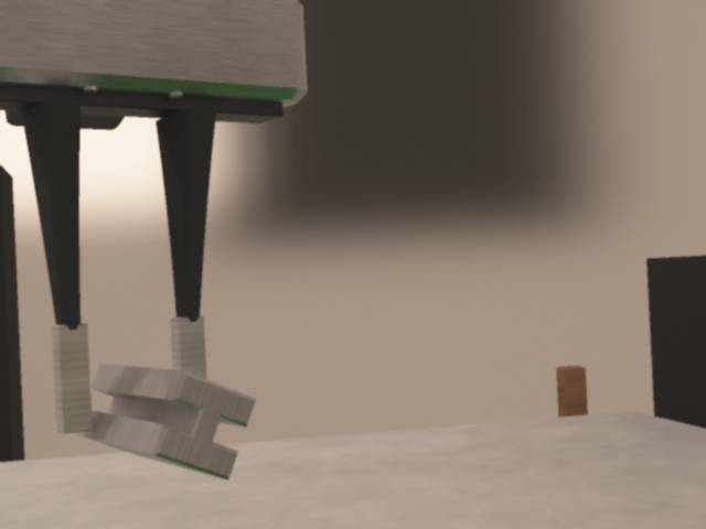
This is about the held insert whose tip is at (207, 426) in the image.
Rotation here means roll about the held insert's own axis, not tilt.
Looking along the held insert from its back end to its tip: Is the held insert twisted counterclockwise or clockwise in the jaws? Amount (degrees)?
counterclockwise, 25°

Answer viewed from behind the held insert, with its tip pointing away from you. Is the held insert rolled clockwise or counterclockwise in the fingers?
counterclockwise
